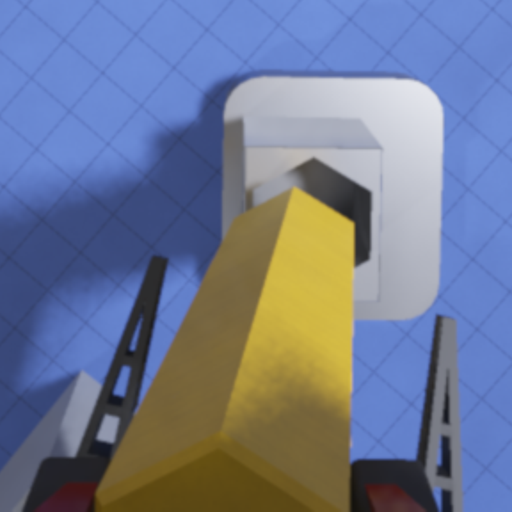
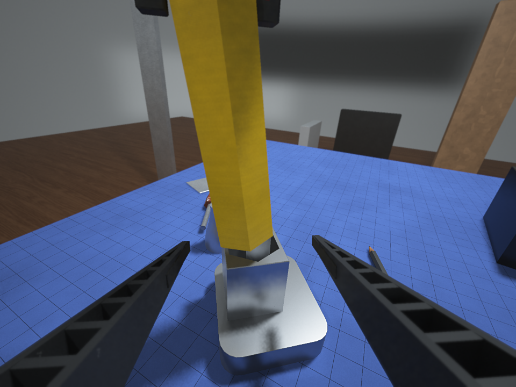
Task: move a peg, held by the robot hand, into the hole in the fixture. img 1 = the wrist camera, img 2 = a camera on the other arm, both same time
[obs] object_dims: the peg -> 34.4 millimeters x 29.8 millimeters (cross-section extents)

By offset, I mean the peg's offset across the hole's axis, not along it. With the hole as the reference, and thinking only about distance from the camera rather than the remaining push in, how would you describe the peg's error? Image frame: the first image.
Further from the camera than the target

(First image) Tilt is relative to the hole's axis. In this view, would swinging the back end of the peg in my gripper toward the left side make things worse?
Yes

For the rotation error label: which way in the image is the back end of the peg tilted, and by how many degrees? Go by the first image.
Left, 7°

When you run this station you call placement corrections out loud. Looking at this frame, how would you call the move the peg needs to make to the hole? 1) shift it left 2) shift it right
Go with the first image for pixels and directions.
2

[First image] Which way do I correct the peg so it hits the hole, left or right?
right

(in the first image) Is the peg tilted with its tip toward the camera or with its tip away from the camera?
It's tilted 3° with its tip away from the camera.

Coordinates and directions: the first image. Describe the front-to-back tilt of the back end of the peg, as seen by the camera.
Leaning toward the camera
